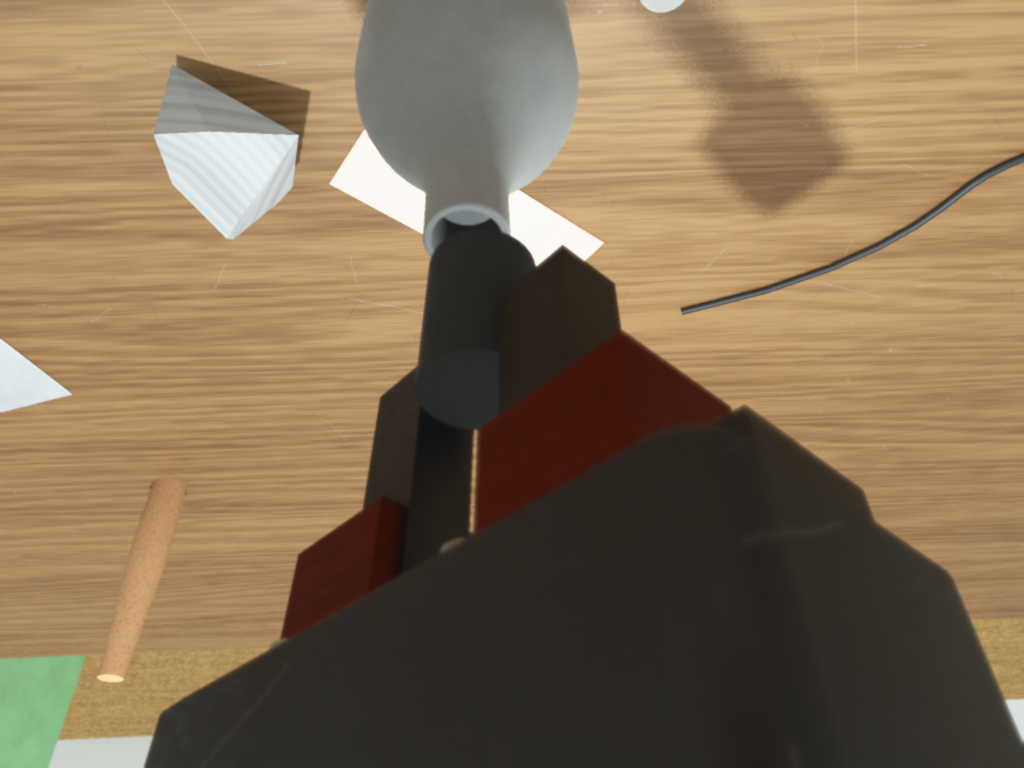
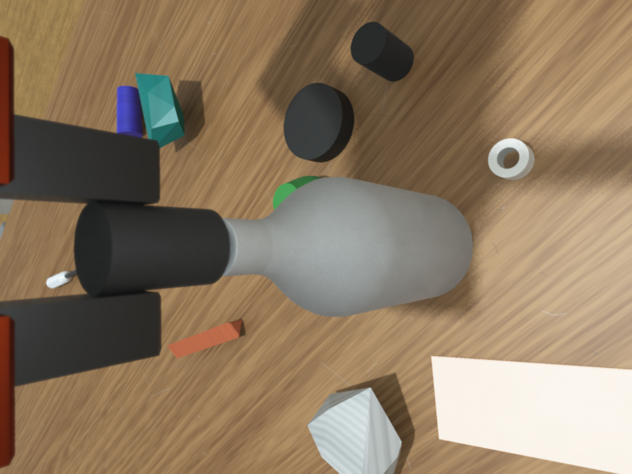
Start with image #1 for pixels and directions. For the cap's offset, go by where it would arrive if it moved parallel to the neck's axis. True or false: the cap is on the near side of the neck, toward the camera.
False
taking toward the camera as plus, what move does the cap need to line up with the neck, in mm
+2 mm
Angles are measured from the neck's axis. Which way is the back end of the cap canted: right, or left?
It's canted left.
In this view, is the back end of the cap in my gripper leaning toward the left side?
Yes
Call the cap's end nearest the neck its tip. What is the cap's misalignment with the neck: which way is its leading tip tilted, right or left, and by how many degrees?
Right, 2 degrees
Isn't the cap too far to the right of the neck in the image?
Yes
